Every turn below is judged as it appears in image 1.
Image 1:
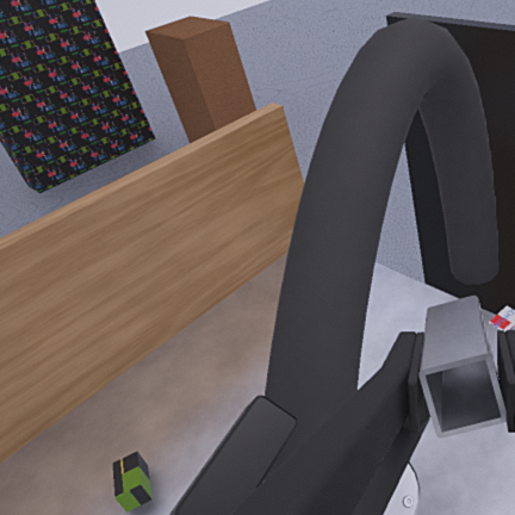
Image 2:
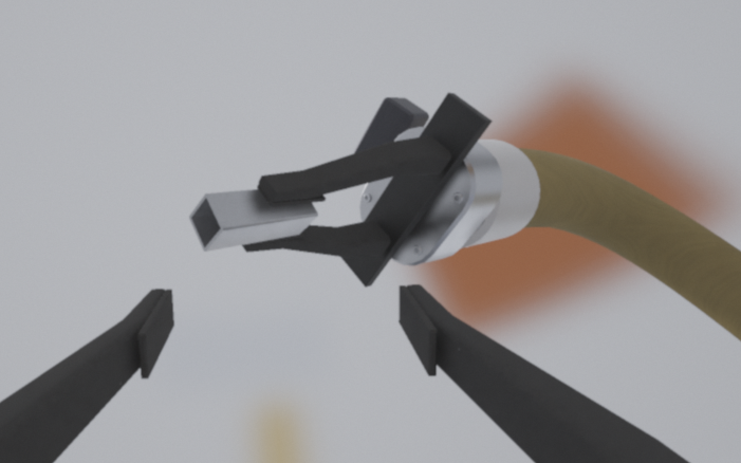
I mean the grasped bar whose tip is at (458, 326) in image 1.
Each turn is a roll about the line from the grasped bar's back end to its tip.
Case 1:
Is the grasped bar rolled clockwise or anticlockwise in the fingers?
anticlockwise

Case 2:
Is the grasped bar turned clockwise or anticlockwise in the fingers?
anticlockwise
